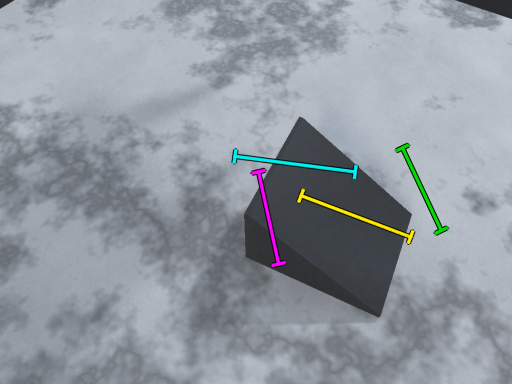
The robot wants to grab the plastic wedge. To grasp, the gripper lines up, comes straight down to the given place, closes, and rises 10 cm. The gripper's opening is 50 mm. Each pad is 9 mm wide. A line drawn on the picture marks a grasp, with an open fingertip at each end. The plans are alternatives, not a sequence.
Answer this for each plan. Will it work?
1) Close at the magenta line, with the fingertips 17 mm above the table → No.
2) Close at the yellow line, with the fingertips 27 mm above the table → No.
